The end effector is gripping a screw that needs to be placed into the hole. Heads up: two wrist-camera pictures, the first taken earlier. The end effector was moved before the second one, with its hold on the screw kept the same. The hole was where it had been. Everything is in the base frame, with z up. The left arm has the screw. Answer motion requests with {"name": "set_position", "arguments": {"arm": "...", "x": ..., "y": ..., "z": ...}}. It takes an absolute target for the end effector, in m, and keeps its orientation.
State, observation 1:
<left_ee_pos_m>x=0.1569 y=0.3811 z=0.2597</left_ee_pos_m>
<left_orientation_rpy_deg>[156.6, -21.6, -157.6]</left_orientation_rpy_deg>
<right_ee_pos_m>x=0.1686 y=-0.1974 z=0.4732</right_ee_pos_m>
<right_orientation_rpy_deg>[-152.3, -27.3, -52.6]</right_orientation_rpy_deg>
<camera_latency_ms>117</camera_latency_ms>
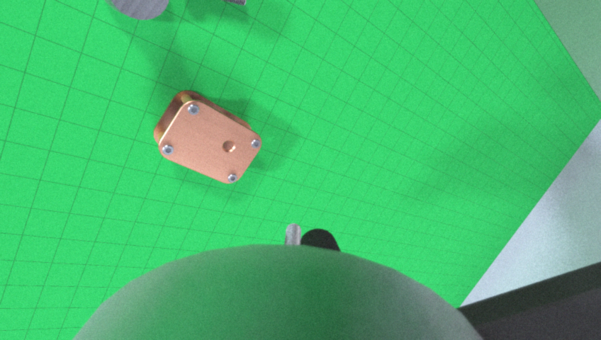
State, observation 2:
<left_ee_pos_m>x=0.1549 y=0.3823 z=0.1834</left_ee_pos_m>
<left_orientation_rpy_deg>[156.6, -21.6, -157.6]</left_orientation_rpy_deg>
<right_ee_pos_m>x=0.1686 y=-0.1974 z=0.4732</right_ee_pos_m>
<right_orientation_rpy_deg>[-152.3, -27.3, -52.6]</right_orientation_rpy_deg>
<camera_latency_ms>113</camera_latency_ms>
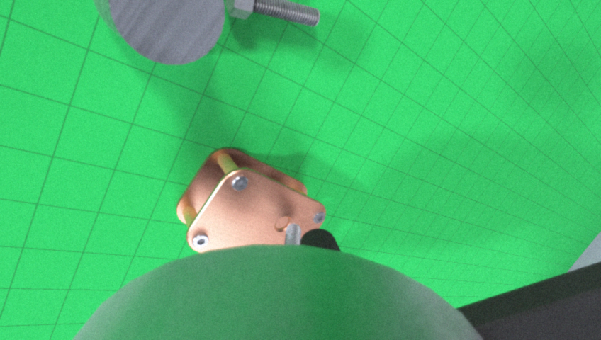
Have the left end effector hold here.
{"name": "set_position", "arguments": {"arm": "left", "x": 0.1549, "y": 0.3823, "z": 0.1834}}
